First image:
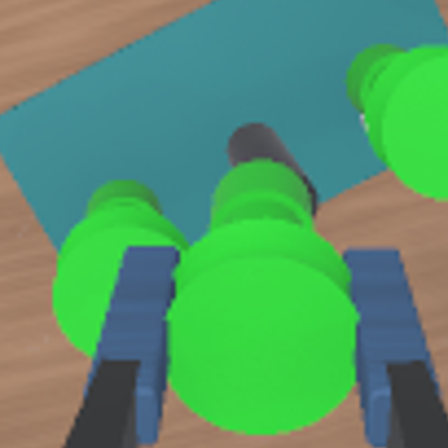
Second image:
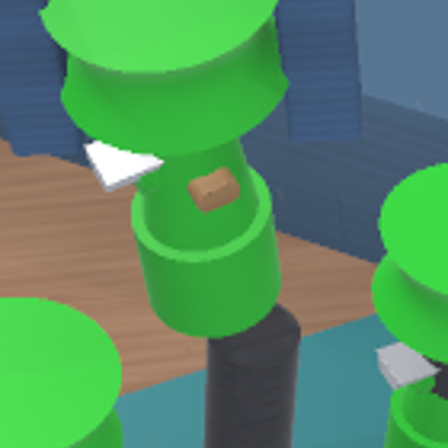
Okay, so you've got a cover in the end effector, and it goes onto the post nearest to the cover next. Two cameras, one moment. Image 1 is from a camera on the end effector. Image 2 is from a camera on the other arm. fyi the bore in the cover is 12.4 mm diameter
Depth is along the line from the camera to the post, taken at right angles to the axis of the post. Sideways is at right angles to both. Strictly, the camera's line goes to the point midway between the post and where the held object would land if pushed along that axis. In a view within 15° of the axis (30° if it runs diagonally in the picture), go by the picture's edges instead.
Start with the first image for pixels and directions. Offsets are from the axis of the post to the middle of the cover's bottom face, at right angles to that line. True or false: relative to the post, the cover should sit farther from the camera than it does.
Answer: True

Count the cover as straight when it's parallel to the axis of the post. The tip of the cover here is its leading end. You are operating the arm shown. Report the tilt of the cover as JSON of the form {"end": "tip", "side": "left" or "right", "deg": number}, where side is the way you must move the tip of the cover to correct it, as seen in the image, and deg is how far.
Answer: {"end": "tip", "side": "left", "deg": 9}

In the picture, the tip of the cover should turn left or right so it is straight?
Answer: left

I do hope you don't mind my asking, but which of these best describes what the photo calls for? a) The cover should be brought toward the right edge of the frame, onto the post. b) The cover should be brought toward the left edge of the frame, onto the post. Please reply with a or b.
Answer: a

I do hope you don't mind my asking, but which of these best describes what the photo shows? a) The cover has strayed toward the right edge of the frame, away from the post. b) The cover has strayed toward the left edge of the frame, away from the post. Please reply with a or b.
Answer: b

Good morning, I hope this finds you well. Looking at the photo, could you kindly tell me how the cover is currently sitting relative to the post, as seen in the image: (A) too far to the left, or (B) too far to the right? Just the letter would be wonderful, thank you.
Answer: A
